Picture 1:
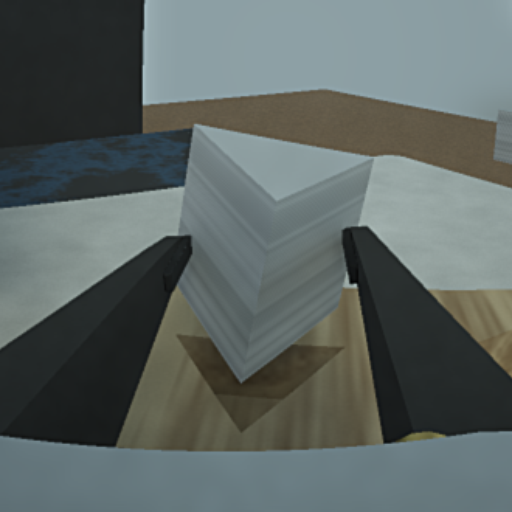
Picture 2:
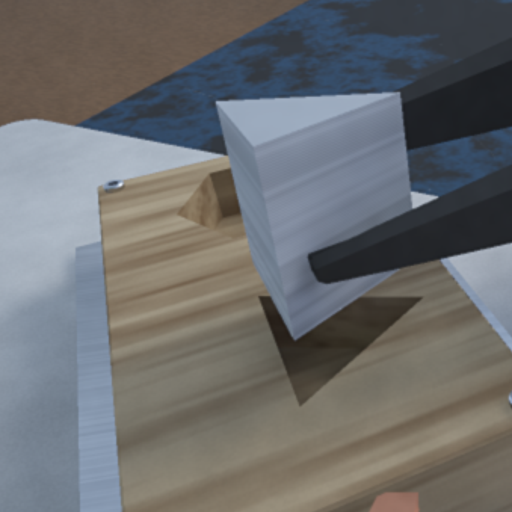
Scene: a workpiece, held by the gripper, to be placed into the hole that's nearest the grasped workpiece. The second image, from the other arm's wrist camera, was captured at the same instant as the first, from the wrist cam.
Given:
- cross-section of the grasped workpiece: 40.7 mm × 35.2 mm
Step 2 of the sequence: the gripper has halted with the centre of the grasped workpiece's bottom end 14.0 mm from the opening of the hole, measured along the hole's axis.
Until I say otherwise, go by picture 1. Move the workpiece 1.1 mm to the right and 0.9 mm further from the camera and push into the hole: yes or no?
No. Swing the workpiece's back end 8° to the left and 4° further from the camera, pivoting on its leading end. Then make that move, and guide it straight in.

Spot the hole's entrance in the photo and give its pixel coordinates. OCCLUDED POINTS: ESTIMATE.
[254, 368]

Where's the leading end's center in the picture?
[250, 319]

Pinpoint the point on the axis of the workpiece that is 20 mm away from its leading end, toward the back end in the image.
[265, 243]

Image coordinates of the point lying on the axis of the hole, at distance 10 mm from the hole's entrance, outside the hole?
[255, 333]

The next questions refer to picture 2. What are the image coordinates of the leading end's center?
[323, 283]

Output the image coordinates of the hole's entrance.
[328, 328]

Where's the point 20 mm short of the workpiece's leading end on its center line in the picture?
[308, 201]

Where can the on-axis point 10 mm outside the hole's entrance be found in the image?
[320, 296]

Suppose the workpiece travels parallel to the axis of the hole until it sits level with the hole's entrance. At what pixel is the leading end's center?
[333, 329]

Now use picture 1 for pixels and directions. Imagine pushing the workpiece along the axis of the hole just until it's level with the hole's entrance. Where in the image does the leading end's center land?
[249, 370]
